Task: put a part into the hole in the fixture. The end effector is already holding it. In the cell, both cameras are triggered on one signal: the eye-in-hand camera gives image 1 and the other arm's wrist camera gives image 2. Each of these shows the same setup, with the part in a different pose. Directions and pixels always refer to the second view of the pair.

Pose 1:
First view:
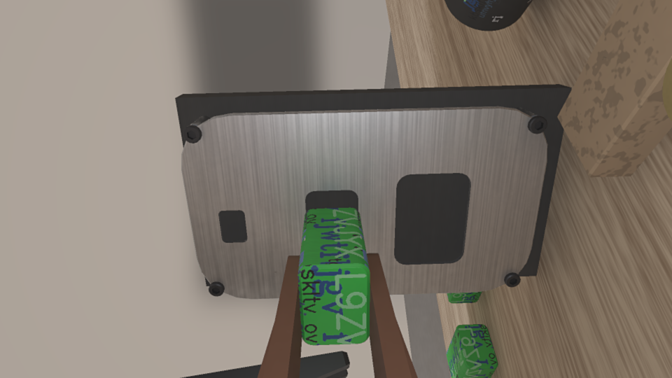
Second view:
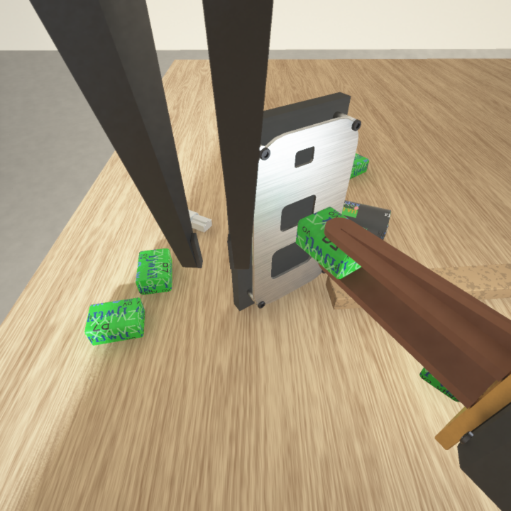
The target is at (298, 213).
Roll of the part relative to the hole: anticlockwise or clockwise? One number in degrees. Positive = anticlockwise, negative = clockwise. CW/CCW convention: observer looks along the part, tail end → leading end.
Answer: 0
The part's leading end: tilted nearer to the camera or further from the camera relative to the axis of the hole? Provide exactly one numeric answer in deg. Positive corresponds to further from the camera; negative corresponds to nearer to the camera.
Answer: 0
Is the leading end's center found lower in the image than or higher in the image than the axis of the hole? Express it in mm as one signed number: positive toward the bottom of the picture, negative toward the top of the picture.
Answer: 0
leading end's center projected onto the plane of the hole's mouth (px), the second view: (298, 213)

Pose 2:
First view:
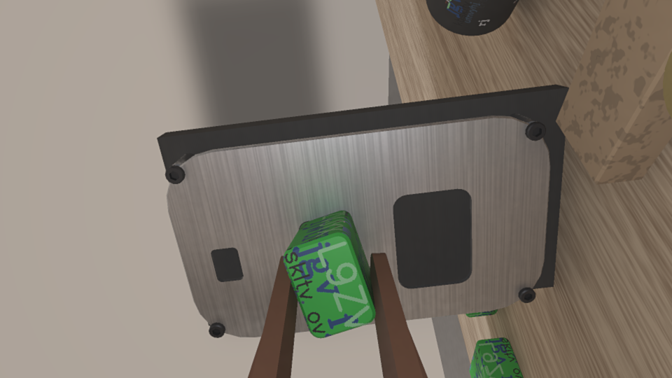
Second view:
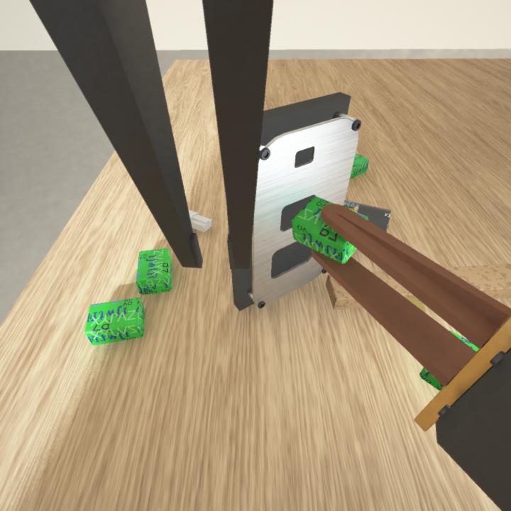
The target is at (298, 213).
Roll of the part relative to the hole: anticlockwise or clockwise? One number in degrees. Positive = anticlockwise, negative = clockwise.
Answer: 13
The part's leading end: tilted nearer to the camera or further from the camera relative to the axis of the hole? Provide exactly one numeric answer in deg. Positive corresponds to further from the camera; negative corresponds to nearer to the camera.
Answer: -8
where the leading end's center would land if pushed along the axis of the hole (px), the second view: (300, 215)

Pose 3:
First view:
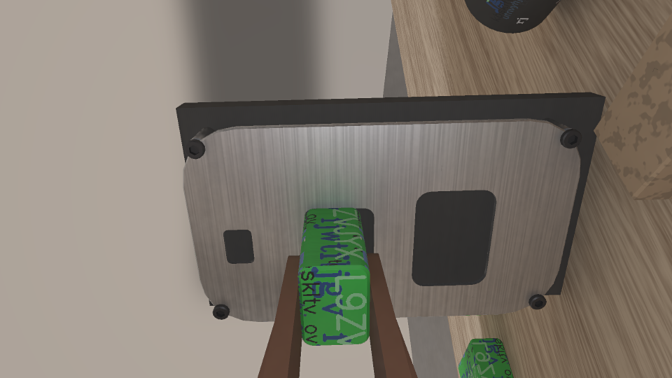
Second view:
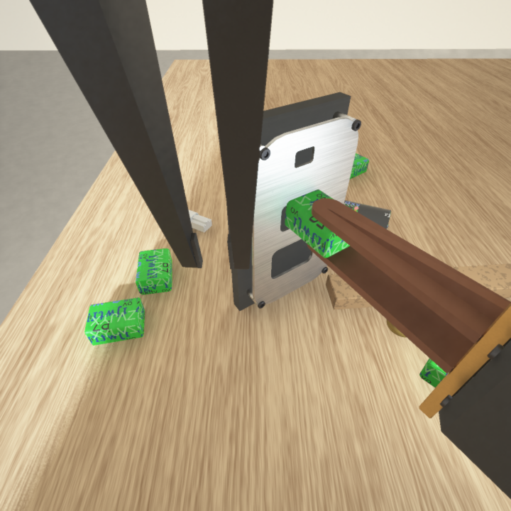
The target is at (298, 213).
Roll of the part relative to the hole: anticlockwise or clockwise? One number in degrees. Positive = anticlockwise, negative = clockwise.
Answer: 0
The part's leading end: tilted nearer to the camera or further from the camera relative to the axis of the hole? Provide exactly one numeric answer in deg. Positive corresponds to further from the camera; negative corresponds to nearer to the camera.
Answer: 0
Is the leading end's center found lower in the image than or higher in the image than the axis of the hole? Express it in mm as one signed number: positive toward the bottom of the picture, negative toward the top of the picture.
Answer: -4
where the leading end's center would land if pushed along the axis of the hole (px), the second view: (300, 206)

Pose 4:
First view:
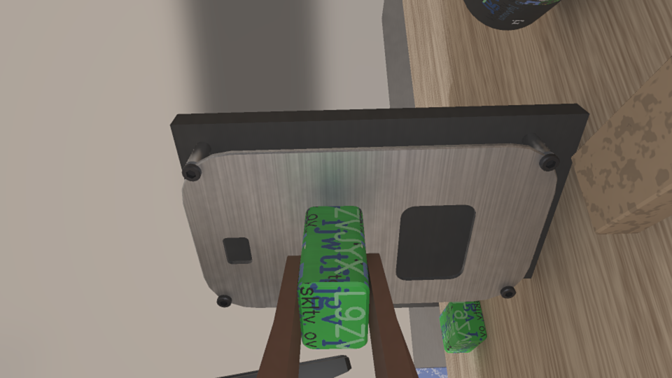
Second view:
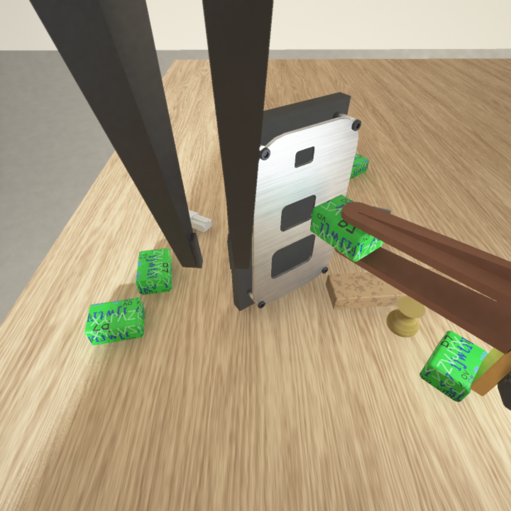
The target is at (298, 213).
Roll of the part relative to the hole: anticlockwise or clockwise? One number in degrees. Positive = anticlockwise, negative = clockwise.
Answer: 0
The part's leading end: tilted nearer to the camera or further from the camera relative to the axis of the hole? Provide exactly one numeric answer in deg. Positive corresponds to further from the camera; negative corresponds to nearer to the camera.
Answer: -1
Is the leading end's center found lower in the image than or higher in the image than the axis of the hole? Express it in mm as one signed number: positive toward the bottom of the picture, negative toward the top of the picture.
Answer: -9
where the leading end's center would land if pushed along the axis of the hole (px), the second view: (315, 205)
